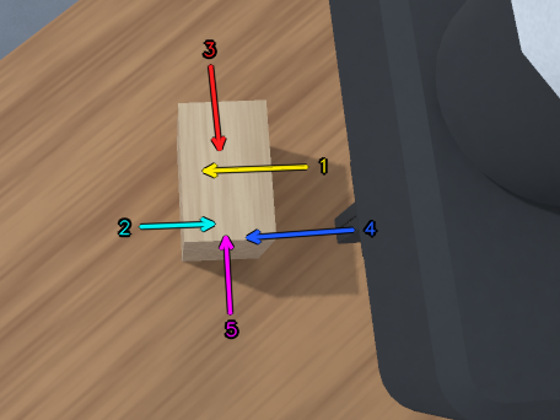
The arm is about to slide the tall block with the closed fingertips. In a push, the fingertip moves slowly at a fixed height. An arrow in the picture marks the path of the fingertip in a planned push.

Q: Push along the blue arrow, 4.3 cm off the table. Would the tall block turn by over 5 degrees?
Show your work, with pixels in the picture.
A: The push goes from (352, 229) to (248, 237).
In the picture, it goes mostly left.
The center of mass is at (221, 186). Projected to the push's height, it's at (223, 180).
The push's line passes below the center of mass.
Pushing left, below the center of mass, turns it clockwise.
Answer: Yes
